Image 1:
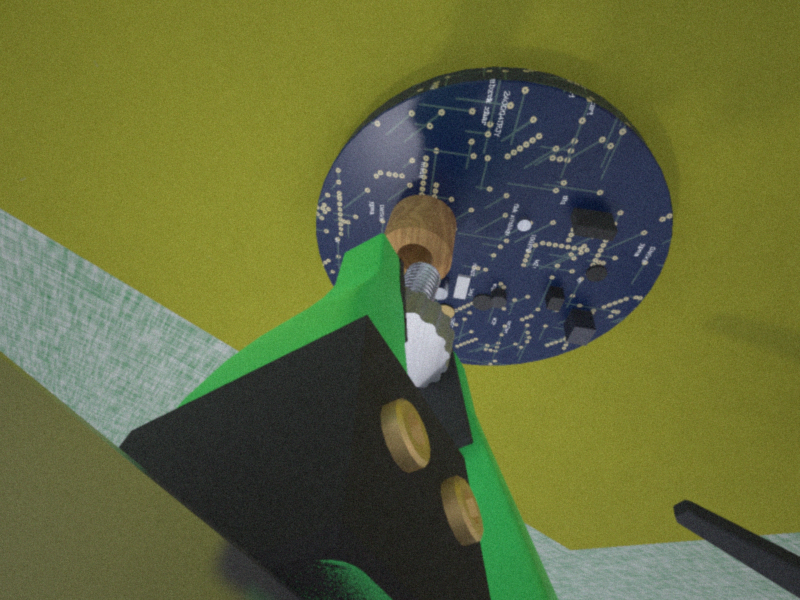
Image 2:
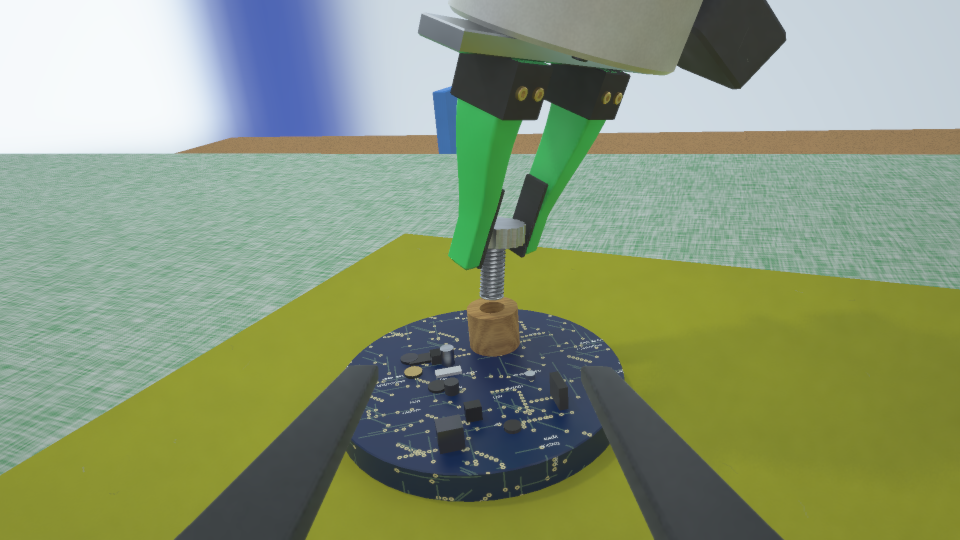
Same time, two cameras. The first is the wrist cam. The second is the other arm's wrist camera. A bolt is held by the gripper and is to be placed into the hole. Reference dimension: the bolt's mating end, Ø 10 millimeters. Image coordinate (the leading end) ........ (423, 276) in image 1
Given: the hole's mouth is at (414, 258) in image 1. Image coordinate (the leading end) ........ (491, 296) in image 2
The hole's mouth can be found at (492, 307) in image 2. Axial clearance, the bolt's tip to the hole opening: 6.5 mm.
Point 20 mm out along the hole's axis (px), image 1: (402, 308)
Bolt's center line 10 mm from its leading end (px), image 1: (414, 297)
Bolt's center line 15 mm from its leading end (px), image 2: (493, 260)
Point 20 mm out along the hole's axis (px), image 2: (488, 262)
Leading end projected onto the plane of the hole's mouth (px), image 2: (492, 311)
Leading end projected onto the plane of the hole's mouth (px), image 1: (426, 261)

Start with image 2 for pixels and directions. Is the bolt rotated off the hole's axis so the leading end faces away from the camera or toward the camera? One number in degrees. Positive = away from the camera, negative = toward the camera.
-7

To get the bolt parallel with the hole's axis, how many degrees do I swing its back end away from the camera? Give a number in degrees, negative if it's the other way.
-7

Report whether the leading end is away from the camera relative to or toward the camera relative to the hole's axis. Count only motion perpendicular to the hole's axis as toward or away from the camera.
Toward

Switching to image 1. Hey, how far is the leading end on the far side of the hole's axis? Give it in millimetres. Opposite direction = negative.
+0.3

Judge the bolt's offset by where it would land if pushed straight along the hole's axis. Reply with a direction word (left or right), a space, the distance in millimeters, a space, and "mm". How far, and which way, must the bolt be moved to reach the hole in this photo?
left 3.4 mm

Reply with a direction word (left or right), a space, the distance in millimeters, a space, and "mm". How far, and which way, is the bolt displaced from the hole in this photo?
right 3.4 mm

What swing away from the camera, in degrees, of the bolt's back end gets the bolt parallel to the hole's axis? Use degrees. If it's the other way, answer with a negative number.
+7

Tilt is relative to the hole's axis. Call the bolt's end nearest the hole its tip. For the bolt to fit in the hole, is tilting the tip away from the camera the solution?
No
